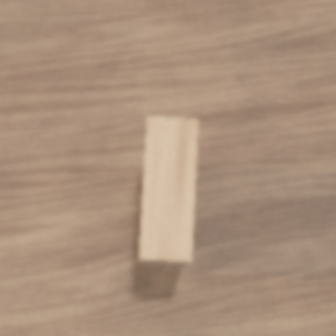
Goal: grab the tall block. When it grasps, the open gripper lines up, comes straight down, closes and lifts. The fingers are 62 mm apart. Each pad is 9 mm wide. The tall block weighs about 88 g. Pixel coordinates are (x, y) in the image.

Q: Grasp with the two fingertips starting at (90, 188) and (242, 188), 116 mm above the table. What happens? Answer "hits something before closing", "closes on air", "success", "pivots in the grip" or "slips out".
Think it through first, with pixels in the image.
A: Way in: clear.
The fingers overlap it by 9 mm from their tips.
Width at the pads: 20 mm
Once gripped, the pads press on it head-on.
Weight: about 88 g
Center of mass: (167, 203), 1 mm horizontally from the middle of where it's gripped
The pads can hold that.
Answer: success
